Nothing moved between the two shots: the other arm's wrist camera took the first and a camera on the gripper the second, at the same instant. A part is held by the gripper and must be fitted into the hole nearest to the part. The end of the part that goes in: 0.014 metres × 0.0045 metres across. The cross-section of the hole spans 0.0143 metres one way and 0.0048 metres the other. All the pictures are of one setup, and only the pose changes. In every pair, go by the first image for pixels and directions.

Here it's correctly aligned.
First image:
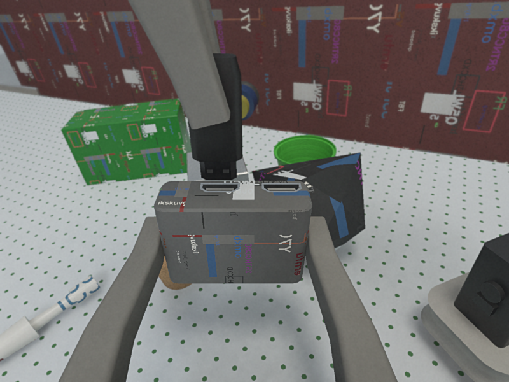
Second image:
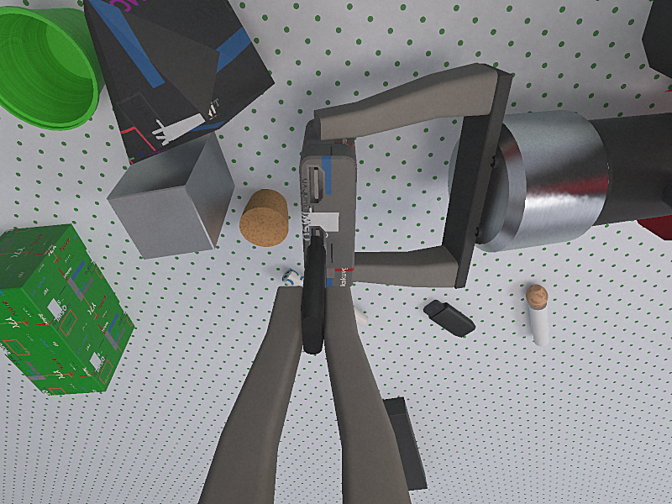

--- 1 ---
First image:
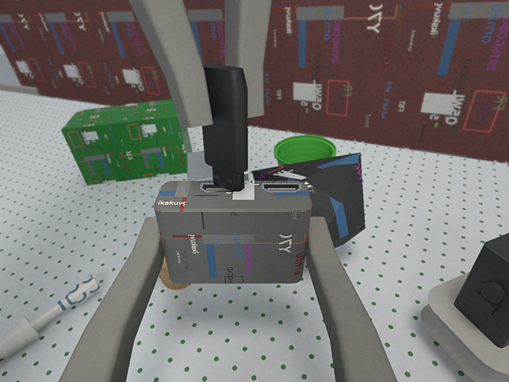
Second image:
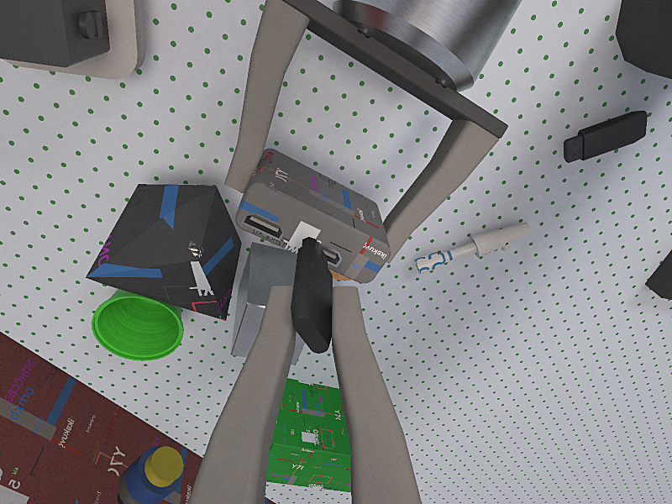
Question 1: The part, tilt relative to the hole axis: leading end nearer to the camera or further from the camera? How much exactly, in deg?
5 degrees nearer
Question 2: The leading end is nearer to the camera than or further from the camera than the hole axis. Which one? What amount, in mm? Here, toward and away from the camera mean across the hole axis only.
0.4 mm nearer
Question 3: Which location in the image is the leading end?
(227, 186)
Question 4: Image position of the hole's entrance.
(219, 187)
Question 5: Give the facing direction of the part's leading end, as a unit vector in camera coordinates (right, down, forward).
[0.00, 0.85, 0.52]

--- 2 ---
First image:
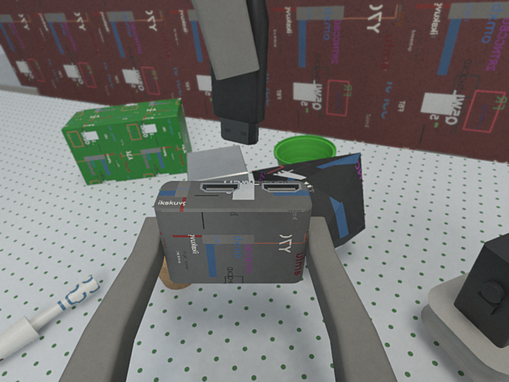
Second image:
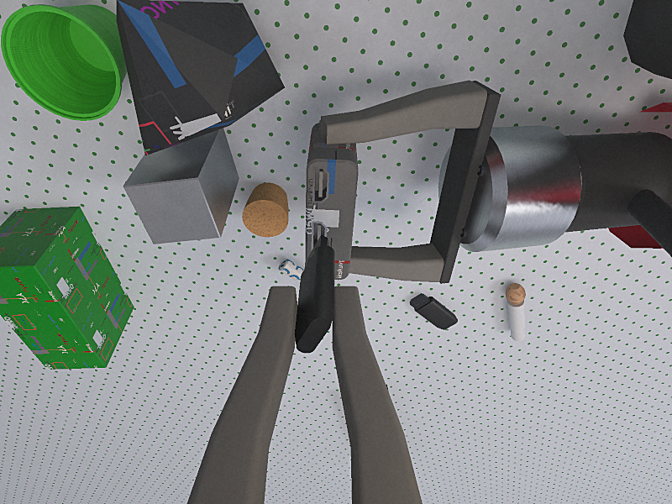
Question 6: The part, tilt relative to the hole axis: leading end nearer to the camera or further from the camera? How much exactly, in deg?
0 degrees
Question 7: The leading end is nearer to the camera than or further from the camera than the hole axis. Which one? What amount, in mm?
0.9 mm nearer
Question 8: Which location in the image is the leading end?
(238, 140)
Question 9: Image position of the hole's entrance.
(219, 187)
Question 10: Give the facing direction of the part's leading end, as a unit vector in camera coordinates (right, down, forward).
[-0.02, 0.81, 0.59]
